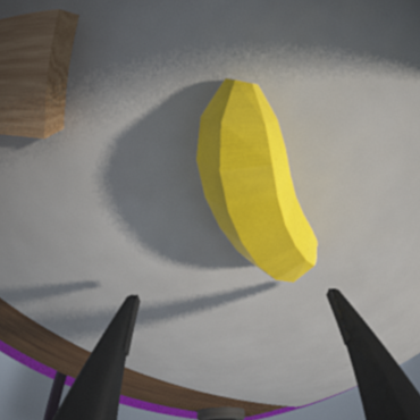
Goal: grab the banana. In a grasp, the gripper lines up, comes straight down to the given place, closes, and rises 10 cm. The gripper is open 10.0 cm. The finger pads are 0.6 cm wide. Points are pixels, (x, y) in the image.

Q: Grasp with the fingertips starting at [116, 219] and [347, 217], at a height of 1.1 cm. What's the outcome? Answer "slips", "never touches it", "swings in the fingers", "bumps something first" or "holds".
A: holds
